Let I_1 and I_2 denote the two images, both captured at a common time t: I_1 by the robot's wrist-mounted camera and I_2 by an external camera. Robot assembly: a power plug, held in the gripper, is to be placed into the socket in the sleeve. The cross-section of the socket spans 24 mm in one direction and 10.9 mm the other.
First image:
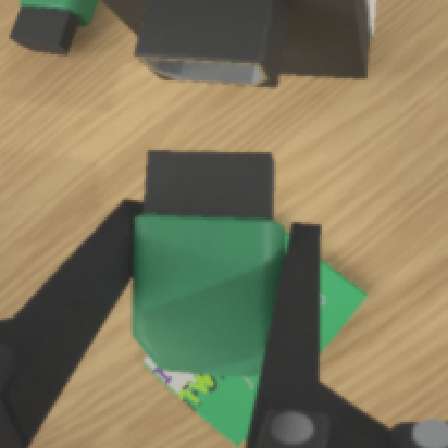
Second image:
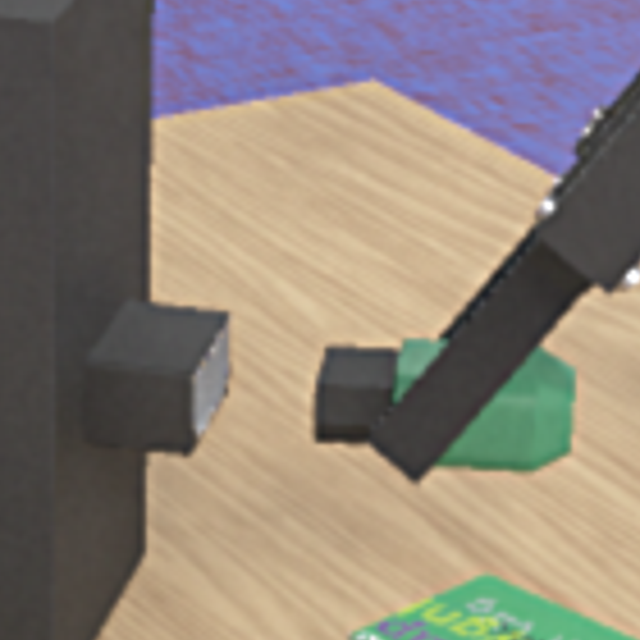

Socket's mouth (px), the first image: (205, 72)
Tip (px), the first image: (213, 157)
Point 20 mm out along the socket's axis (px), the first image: (188, 169)
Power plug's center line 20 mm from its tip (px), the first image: (210, 261)
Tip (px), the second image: (319, 396)
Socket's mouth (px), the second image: (211, 383)
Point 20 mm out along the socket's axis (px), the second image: (334, 397)
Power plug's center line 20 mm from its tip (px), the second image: (443, 403)
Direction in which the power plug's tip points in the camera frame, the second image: [-1.00, -0.07, 0.06]
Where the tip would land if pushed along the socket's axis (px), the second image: (217, 383)
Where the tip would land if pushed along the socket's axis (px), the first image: (227, 76)
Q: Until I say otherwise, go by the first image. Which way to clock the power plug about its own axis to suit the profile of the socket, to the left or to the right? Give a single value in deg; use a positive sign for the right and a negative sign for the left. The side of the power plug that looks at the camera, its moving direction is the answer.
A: -7.4
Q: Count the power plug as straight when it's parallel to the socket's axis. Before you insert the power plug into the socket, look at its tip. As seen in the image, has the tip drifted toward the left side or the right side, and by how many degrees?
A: The left side, 6.1 degrees
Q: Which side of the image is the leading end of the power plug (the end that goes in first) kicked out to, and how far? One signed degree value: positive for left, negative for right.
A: 6.1°
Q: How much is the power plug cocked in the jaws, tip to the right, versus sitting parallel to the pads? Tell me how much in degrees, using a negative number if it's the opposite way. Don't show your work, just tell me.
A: -5.8
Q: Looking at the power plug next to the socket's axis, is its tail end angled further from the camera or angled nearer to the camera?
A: Nearer
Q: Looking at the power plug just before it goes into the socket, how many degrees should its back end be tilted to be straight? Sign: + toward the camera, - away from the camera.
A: -3.2°
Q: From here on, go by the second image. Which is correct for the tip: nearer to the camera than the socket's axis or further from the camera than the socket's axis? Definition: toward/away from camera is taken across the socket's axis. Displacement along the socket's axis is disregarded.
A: Further
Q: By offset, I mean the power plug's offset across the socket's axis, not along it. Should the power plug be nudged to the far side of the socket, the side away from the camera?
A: No
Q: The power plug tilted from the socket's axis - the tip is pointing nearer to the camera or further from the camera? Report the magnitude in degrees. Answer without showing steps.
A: Nearer, 6.0 degrees
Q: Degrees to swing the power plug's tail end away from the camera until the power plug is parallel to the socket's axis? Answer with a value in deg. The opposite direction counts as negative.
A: -6.0
